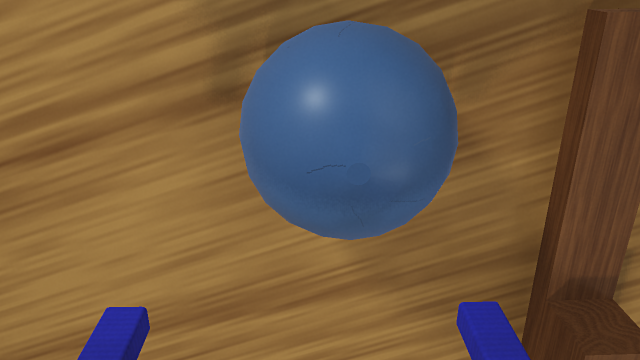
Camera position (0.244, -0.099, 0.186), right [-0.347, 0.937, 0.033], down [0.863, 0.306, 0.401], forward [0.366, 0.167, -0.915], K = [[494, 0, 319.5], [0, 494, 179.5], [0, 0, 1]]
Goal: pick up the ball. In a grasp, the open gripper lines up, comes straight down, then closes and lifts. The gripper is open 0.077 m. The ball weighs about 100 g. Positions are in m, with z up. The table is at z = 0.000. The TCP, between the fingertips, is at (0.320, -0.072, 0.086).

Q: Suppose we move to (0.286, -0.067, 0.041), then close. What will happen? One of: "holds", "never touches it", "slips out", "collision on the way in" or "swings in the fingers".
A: holds

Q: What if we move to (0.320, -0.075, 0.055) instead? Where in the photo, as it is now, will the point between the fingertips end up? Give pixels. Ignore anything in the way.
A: (294, 246)

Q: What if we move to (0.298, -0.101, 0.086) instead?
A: (215, 208)
